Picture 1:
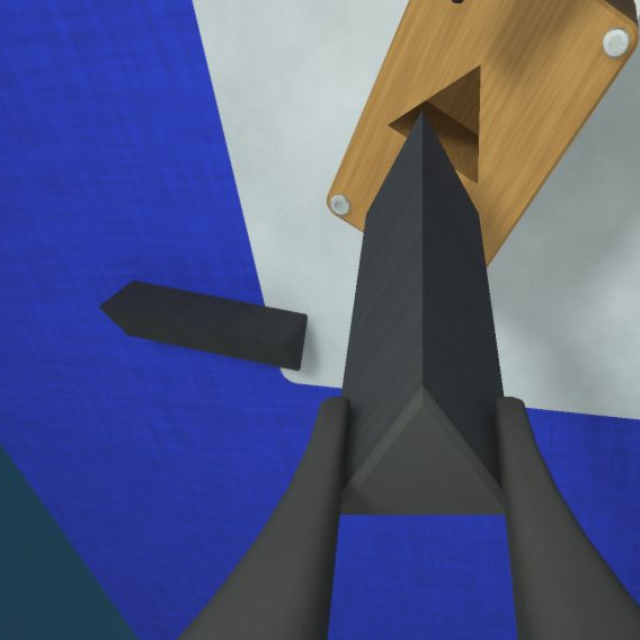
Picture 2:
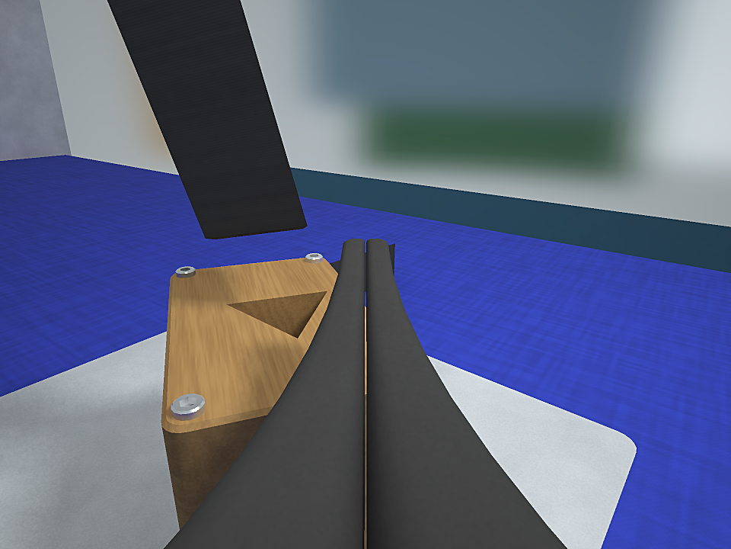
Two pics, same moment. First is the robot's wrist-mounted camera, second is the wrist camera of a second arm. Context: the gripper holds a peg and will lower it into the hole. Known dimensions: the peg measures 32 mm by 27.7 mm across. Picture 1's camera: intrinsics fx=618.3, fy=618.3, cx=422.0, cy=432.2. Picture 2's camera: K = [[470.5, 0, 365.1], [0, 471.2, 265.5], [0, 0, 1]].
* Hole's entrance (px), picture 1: (448, 126)
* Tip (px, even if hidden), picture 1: (422, 180)
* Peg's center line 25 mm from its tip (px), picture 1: (422, 223)
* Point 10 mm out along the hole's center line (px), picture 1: (440, 136)
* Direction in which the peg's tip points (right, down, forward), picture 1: [0.00, -0.71, 0.70]
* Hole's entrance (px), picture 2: (284, 309)
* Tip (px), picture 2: (268, 222)
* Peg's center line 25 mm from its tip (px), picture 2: (240, 139)
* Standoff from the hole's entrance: 25.7 mm
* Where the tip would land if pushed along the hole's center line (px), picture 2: (273, 301)
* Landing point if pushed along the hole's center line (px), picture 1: (442, 152)

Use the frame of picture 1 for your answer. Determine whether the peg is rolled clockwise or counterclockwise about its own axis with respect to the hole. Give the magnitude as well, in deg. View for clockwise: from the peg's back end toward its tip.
27° counterclockwise

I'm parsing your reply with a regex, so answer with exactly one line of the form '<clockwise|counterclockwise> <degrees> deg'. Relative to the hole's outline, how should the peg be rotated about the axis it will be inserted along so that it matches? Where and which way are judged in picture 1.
clockwise 27 deg

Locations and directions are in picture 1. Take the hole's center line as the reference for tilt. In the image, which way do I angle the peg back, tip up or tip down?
Tip down

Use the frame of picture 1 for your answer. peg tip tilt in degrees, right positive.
-14

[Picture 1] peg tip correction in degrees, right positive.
14

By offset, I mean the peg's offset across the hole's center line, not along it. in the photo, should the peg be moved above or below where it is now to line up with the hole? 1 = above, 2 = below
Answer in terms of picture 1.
1

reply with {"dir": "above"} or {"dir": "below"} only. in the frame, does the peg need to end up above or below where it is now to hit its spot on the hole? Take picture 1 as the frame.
{"dir": "above"}

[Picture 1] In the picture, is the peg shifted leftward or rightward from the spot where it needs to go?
It's shifted leftward.

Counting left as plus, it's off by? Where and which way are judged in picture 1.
1.4 mm

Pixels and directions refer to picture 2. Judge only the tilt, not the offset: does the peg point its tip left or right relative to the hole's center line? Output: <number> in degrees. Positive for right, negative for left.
+14
